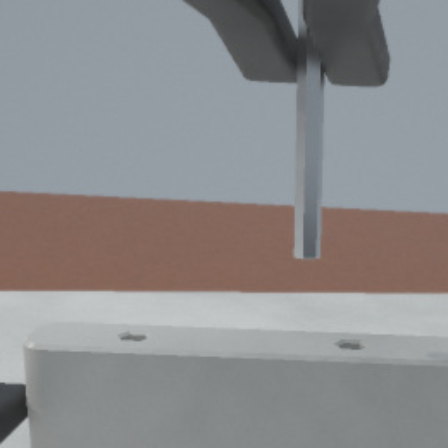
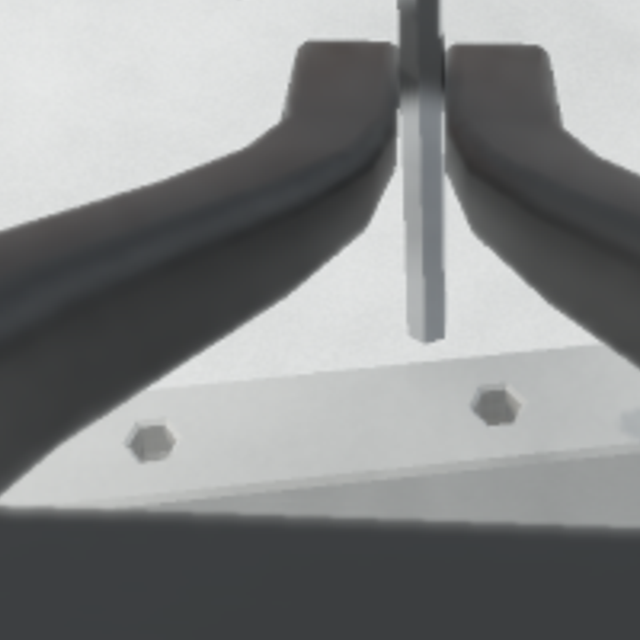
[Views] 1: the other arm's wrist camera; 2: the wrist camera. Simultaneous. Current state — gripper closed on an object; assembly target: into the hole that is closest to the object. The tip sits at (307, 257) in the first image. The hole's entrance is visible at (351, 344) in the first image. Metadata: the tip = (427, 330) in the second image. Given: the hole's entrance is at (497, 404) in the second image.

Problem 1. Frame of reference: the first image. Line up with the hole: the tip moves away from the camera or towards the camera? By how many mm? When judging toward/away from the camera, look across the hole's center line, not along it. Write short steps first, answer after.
The first image: tip at (307, 257), hole at (351, 344)
The second image: tip at (427, 330), hole at (497, 404)
Let g be the gap along the axis, d the offset away from the first image's camera, and s the offset to the right in the first image
s ≈ -6.1 mm
In the first image it looks 10.8 mm out along the axis: 0.95 g + 0.3 d + 0.01 s = 10.8
In the second image it looks 5.3 mm out along the axis: 0.6 g + 0.78 d + 0.19 s = 5.3
Solving: g = 11.6 mm, d = -0.7 mm
=> Away, 0.7 mm
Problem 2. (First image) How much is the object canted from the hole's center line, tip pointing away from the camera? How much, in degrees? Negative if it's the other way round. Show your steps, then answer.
If it were straight, the object would be seen about 77° from end-on
It's seen about 83° from end-on
Its back end leans 83 - 77 = 6° away from the camera, so its tip points towards the camera
=> -6
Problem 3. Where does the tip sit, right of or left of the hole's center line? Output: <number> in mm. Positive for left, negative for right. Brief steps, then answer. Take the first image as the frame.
Tip at (307, 257), hole at (351, 344)
Gap along the axis ≈ 11.5 mm
Pushed straight in, it lands at (305, 344)
Its miss has a component of 46.6 px left
Scale that way ≈ 7.6 px/mm
Offset = 46.6 / 7.6 = 6.1 mm
=> +6.1
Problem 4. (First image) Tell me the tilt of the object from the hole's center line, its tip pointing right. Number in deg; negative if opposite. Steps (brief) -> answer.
Tip at (307, 257)
20 mm back along its center line: (310, 94)
If it were straight, that would be at (311, 94)
The difference has a component of 1.0 px left
At about 8.24 px/mm, that's 1.0 / 8.24 = 0.1 mm
Its back end leans asin(0.1 / 20) = 0° that way
=> 0
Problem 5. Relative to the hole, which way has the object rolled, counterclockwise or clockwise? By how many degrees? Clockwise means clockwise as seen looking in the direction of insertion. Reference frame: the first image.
Counterclockwise, 14°
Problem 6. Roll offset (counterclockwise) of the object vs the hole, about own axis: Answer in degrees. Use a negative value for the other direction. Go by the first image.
+14
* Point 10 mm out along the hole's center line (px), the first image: (354, 270)
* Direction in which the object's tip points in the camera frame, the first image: [-0.02, 0.97, 0.25]
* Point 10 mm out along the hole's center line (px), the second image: (501, 328)
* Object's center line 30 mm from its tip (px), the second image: (421, 24)
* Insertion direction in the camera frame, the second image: [0.03, 0.75, 0.66]
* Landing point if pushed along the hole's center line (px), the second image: (426, 419)
